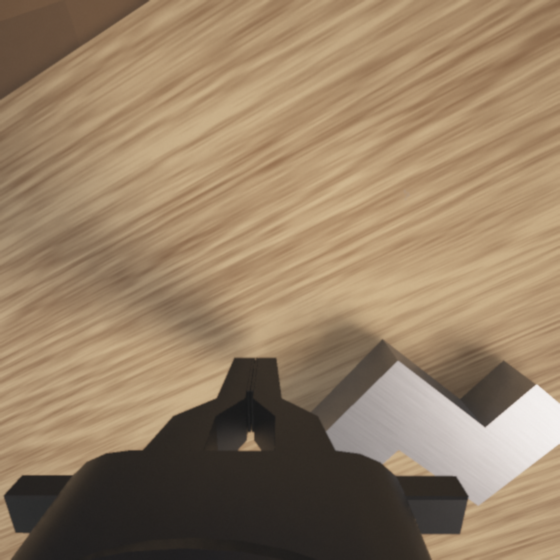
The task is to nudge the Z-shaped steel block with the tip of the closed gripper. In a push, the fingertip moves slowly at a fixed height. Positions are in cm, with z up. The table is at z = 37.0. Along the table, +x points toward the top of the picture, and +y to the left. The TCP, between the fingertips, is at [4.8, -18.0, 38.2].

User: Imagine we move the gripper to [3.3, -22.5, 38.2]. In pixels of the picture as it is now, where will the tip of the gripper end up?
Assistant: [364, 408]

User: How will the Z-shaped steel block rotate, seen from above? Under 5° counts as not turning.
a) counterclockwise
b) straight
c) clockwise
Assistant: b

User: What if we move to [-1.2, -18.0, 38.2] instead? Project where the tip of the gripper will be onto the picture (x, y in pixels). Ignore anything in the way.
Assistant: [258, 491]

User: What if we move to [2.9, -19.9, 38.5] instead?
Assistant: [302, 420]

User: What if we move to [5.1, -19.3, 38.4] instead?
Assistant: [286, 372]

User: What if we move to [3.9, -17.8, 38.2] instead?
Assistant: [252, 394]
